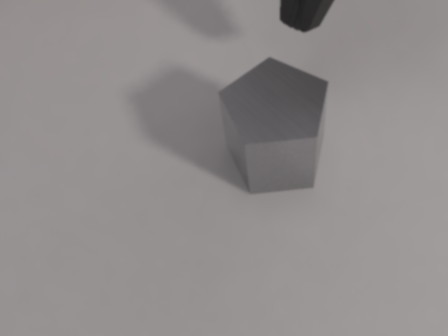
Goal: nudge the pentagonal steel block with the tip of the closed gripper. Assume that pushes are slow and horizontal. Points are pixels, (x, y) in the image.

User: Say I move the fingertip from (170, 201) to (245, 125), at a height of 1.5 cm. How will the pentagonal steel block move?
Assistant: It slides, and turns clockwise by about 30° (seen from above).
